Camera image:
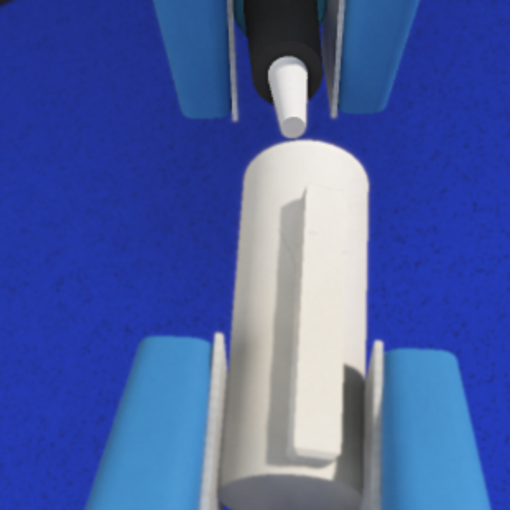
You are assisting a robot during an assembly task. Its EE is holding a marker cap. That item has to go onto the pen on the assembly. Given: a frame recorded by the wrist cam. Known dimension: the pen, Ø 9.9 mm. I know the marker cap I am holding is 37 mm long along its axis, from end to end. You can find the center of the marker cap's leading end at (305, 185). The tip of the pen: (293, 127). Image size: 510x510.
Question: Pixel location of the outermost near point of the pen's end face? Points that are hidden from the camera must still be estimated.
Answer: (291, 116)
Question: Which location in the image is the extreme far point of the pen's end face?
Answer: (294, 138)
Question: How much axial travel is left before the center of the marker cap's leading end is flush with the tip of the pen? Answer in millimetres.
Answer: 12 mm
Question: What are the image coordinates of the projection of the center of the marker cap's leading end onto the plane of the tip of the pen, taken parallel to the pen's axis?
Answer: (297, 113)
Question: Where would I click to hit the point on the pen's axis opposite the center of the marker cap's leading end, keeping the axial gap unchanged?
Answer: (300, 198)
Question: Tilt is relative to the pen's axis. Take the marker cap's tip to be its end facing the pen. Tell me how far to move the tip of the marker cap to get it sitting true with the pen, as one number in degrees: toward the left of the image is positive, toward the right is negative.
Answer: 7°
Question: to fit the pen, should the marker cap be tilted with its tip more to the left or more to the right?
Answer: left
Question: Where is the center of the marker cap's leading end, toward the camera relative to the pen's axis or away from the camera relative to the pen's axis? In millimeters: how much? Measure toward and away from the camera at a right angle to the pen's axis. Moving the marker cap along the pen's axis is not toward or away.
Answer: Toward, 2 mm
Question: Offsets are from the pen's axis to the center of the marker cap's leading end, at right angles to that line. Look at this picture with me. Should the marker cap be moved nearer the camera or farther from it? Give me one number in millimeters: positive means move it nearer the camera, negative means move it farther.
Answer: -2 mm
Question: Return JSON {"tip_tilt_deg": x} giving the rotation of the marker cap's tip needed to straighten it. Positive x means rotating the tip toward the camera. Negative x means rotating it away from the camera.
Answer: {"tip_tilt_deg": -8}
